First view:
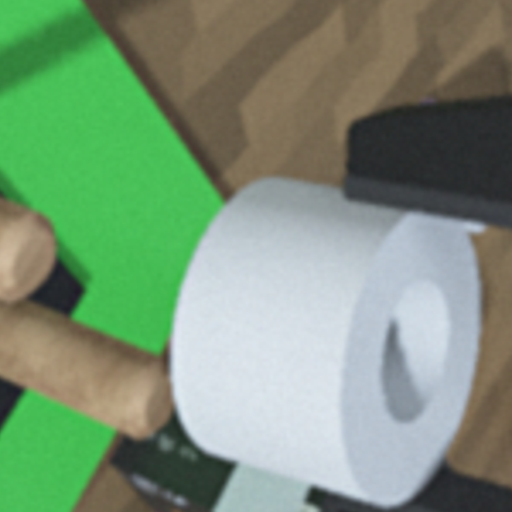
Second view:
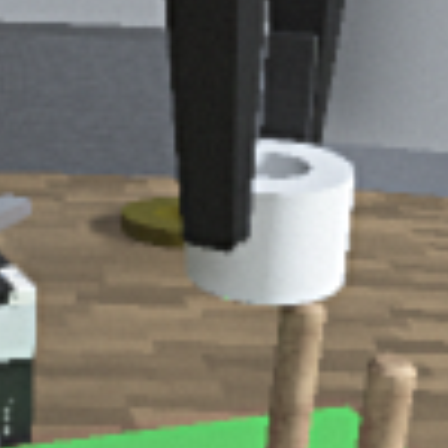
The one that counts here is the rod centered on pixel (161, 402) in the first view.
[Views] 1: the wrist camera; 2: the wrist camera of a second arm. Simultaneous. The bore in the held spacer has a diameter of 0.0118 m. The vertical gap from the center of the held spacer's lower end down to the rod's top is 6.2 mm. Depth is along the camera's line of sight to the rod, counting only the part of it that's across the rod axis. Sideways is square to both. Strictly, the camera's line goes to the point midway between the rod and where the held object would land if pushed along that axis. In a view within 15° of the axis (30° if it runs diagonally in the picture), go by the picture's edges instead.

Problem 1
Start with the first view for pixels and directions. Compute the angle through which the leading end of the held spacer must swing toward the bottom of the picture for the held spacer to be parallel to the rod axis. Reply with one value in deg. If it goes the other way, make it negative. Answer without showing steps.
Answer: -6
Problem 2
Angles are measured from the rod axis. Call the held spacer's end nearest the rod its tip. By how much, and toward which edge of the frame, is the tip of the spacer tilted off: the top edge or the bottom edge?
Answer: 6° toward the bottom edge
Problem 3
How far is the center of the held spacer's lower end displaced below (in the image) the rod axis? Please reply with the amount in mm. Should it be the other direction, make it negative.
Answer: -10
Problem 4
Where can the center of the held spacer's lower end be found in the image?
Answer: (253, 312)
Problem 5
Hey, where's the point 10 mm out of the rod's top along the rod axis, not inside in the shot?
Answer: (246, 439)
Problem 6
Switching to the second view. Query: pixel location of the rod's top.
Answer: (303, 299)
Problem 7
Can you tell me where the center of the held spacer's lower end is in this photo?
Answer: (264, 272)
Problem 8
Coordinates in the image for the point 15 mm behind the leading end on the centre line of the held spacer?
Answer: (270, 182)
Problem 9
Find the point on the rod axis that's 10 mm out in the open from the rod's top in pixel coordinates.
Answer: (310, 241)
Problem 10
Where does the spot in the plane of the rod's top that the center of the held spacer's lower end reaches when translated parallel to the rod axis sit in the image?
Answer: (260, 310)
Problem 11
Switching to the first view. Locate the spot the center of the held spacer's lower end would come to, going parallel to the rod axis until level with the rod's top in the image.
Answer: (202, 292)
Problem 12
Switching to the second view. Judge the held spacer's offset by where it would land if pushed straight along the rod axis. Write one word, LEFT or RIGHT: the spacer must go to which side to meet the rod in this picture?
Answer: RIGHT
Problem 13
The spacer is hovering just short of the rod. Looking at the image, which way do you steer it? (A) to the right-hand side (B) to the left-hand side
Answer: A
